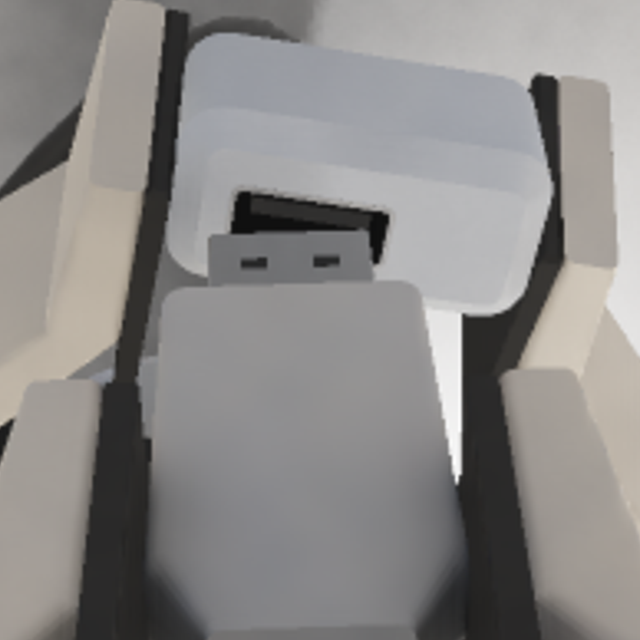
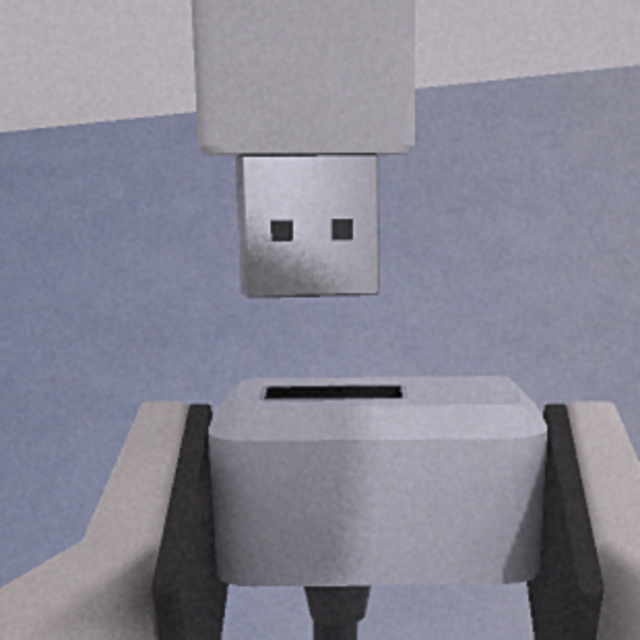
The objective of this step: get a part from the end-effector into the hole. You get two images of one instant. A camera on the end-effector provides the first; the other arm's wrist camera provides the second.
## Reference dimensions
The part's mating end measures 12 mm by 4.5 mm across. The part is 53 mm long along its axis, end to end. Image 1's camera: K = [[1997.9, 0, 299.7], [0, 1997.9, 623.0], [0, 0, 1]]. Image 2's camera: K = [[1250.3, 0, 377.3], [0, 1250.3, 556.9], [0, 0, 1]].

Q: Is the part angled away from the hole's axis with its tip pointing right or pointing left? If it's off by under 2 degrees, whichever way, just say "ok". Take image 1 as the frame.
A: ok
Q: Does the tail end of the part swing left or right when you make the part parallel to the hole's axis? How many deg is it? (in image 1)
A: 1 degree left
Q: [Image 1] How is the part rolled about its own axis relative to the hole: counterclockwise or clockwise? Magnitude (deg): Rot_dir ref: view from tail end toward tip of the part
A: 11 degrees counterclockwise
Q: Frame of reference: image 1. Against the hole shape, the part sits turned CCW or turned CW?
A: CCW
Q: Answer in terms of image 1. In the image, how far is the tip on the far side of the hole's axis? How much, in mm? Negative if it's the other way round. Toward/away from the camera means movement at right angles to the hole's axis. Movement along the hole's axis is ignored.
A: -2.2
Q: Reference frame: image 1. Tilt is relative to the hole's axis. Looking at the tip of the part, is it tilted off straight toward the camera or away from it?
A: Away
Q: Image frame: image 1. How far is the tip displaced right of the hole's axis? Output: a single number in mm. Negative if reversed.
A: -1.6
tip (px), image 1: x=288, y=258
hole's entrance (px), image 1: x=309, y=228
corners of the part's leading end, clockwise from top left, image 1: x=208, y=233, x=368, y=228, x=368, y=283, x=211, y=288
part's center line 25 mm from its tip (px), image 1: x=297, y=416
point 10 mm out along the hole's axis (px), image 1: x=311, y=293
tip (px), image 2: x=309, y=295
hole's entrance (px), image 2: x=333, y=392
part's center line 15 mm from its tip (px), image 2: x=305, y=117
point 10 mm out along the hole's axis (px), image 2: x=331, y=281
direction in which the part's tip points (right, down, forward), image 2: [0.01, 0.96, 0.27]
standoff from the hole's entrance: 8.5 mm
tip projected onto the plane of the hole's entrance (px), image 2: x=312, y=388
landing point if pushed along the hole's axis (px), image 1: x=288, y=204
